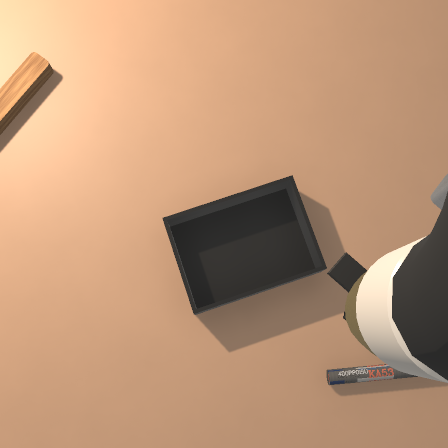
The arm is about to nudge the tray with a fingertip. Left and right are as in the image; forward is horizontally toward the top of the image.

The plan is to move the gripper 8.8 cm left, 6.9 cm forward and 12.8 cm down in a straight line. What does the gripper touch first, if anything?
Nothing
